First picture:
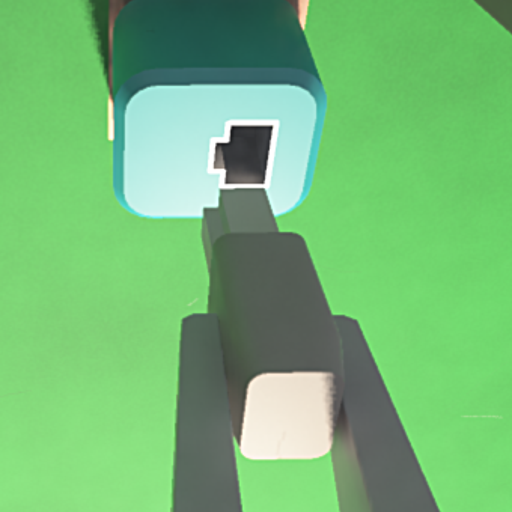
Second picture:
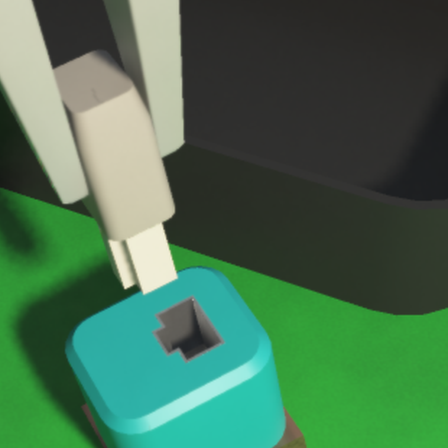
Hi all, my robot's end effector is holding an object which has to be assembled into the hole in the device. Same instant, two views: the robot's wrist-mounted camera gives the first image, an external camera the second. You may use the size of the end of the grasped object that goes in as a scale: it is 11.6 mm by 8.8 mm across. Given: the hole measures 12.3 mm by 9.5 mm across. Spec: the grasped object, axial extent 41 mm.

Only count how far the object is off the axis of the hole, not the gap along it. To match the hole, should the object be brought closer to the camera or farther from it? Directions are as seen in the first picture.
Farther

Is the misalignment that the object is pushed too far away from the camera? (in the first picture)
No

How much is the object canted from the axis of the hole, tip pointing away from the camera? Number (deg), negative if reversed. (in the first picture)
+6
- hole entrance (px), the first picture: (248, 155)
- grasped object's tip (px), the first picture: (238, 219)
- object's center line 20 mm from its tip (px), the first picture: (260, 301)
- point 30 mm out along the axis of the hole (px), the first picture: (273, 276)
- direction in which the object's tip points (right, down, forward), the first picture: [-0.02, -0.60, 0.80]
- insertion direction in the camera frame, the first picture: [0.00, -0.68, 0.73]
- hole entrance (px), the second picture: (189, 328)
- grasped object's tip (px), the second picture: (147, 268)
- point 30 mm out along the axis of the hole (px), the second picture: (160, 225)
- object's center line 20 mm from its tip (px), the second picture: (121, 183)
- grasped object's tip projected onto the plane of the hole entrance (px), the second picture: (166, 331)
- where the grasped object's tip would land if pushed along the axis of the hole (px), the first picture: (225, 146)

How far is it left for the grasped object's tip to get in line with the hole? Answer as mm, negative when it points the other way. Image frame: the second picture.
-4.2

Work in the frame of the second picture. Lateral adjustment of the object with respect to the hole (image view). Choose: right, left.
Right
